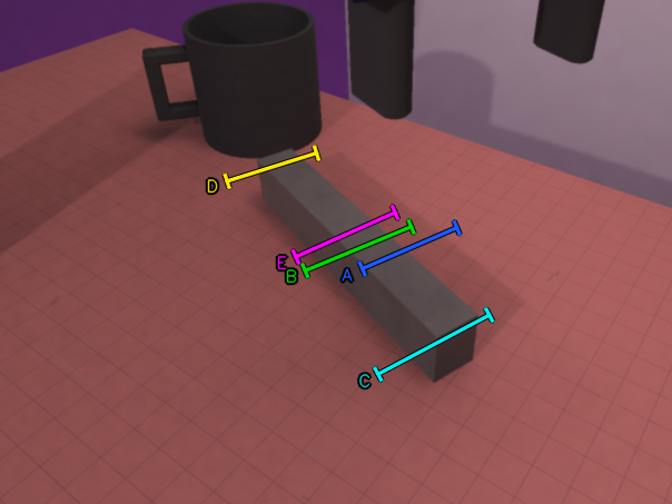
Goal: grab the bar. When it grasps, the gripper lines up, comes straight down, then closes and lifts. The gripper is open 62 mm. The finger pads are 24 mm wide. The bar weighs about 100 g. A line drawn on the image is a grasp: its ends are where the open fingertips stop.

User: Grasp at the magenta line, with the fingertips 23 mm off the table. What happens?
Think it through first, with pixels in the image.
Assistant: Open fingertips: (295, 256) and (395, 212)
Way in: clear.
The fingers overlap it by 7 mm from their tips.
Width at the pads: 22 mm
Once gripped, the pads press on it head-on.
Weight: about 100 g
Center of mass: (351, 247), 2 mm horizontally from the middle of where it's gripped
The pads can hold that.
Answer: It's held firmly, and lifts cleanly.
